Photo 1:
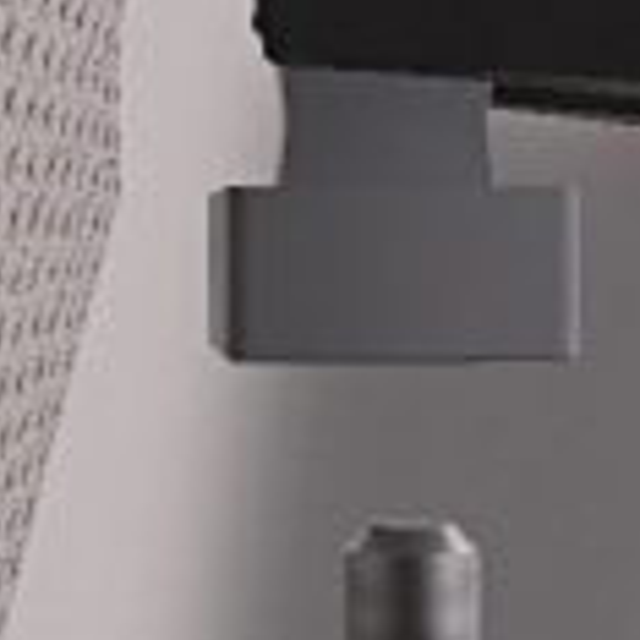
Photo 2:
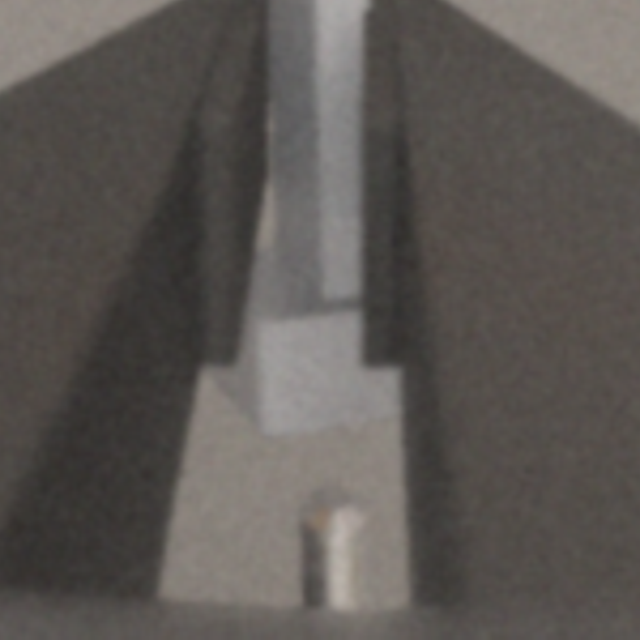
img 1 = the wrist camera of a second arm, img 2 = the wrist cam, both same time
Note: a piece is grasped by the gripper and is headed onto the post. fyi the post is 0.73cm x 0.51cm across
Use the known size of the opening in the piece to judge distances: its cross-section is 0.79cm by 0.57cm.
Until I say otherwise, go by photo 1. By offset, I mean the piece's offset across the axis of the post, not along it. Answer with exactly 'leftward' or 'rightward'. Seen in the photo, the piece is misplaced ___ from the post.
leftward
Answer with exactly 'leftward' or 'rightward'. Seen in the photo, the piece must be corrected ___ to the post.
rightward
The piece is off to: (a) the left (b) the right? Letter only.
a
